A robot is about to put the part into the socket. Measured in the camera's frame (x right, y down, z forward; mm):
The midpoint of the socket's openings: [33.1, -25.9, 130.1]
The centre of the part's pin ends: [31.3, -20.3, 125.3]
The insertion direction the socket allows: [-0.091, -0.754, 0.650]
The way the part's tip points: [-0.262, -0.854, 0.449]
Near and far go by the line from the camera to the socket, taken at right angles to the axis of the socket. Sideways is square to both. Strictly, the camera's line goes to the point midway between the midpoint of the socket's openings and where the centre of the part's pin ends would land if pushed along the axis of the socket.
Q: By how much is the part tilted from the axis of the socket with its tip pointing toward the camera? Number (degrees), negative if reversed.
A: 16

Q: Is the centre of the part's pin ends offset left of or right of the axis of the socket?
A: Left

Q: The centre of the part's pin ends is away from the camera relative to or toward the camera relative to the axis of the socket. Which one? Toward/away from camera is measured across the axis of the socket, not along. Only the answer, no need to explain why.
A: Toward

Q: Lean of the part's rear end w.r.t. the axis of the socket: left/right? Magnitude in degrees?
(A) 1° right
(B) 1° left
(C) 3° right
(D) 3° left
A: C
